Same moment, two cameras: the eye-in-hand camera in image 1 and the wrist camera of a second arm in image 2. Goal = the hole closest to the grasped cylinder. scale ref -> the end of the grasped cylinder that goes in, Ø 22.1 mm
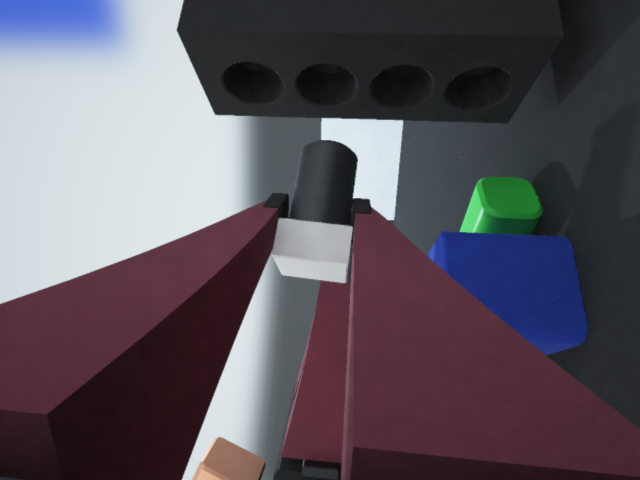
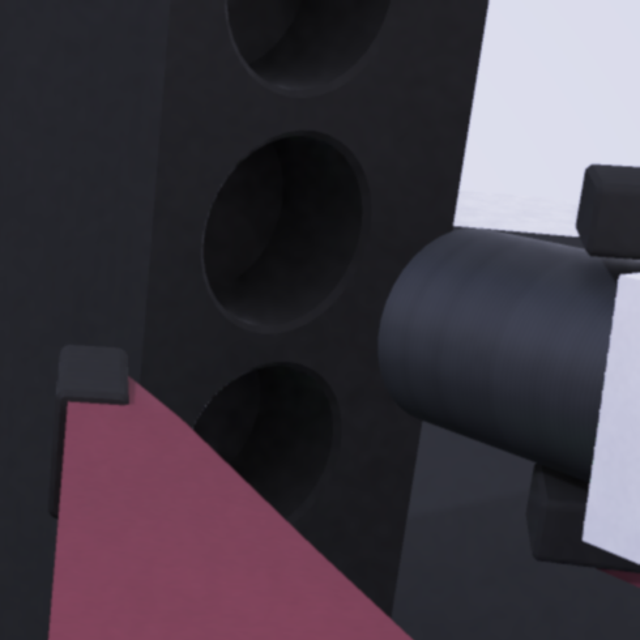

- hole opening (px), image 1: (326, 87)
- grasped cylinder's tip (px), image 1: (330, 153)
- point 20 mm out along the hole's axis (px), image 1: (323, 128)
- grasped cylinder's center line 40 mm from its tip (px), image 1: (314, 250)
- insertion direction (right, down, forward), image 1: [0.06, -0.94, 0.34]
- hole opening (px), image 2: (288, 234)
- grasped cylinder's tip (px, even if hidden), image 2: (444, 323)
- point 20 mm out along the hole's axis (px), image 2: (390, 272)
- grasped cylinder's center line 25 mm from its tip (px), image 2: (620, 373)
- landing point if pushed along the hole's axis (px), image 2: (281, 258)
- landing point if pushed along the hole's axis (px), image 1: (334, 88)

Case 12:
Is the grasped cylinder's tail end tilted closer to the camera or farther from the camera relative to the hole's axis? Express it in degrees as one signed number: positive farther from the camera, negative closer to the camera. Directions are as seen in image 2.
-2

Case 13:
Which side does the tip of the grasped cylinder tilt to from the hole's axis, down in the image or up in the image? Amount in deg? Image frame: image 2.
down, 4 degrees

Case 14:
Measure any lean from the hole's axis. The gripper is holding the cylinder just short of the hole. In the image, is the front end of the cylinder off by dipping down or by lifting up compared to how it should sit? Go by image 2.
down

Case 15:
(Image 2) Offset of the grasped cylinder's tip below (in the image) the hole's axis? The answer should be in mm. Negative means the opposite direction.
3.1

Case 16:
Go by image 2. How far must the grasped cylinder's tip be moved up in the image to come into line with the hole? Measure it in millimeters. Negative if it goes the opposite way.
3.1
